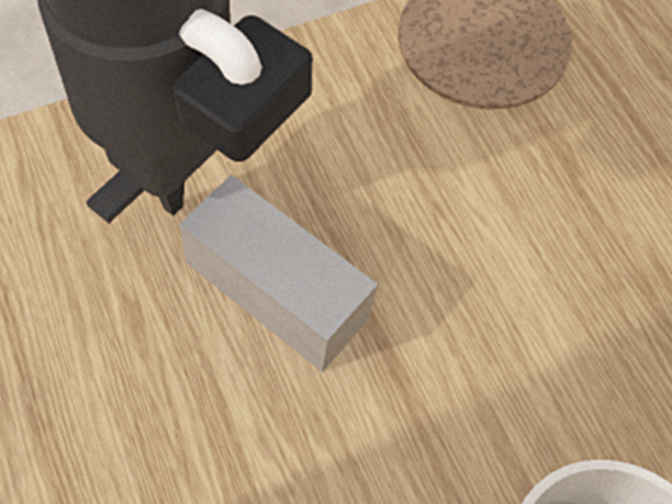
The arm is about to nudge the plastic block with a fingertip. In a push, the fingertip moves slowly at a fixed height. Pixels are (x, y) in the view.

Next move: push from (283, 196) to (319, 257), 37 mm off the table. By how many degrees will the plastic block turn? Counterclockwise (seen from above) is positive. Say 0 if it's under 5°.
-8
